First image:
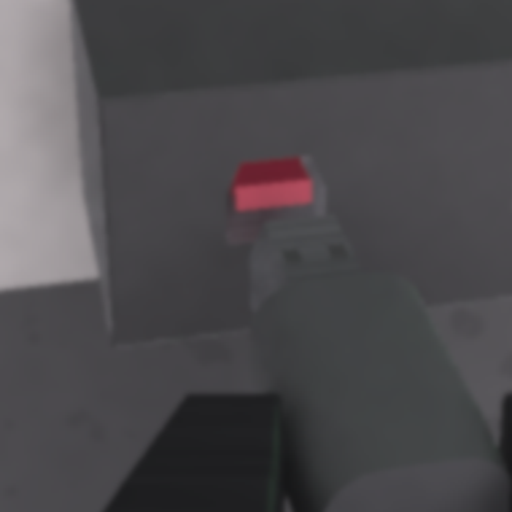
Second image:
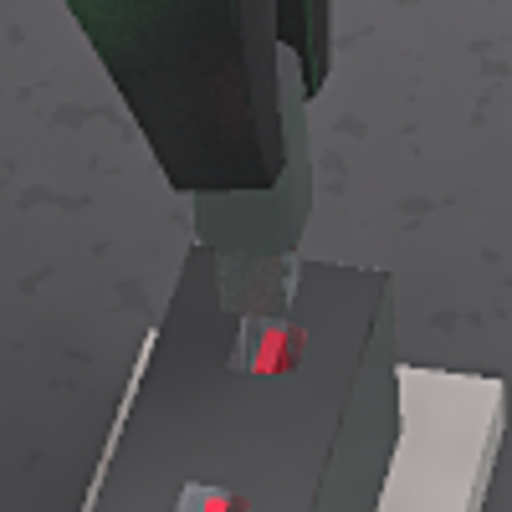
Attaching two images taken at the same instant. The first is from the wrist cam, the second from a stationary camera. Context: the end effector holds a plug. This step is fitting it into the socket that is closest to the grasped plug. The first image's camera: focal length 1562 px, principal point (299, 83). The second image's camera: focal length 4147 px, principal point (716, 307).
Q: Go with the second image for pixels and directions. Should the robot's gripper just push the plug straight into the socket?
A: Yes. It's lined up and straight, so guide it straight in.
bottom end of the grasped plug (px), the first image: (298, 256)
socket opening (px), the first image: (275, 199)
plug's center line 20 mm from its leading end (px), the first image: (362, 408)
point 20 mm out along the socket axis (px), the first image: (331, 332)
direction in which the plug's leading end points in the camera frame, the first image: [-0.22, -0.42, 0.88]
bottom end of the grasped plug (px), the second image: (262, 291)
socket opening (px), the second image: (269, 346)
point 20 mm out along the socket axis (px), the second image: (256, 223)
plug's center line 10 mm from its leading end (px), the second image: (256, 229)
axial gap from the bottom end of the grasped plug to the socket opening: 9.0 mm
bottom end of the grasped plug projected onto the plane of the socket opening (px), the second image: (267, 346)
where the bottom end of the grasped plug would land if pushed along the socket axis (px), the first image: (275, 201)
